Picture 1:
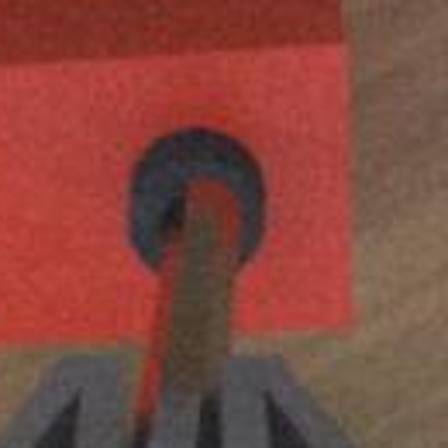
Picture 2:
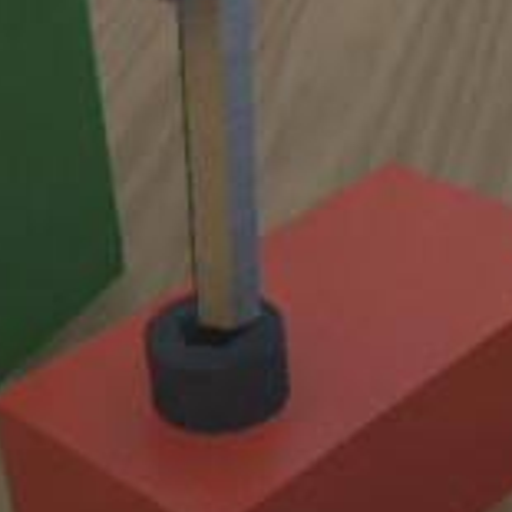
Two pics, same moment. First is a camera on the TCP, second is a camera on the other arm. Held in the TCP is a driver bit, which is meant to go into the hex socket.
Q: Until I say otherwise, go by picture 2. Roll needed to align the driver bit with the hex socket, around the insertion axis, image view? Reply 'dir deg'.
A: ccw 5
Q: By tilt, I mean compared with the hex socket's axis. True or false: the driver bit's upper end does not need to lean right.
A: true
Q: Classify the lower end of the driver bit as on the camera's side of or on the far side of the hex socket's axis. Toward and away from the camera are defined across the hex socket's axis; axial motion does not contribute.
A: camera's side
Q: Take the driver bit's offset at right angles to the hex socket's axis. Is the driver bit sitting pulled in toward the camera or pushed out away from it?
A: Pulled in toward the camera, 4 mm.
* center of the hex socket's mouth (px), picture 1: (195, 226)
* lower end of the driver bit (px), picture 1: (207, 207)
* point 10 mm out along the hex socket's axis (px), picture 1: (192, 277)
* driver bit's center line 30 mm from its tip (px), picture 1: (185, 375)
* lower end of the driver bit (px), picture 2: (227, 313)
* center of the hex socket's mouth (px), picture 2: (213, 325)
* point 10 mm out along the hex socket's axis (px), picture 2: (203, 236)
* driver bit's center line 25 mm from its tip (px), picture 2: (215, 66)
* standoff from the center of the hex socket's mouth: 4 mm
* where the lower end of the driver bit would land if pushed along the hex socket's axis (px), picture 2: (230, 347)
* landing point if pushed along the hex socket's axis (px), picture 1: (208, 188)
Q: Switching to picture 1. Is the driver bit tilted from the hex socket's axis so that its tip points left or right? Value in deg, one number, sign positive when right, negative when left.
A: 2
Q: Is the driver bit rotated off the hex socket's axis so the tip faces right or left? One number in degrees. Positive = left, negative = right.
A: -2
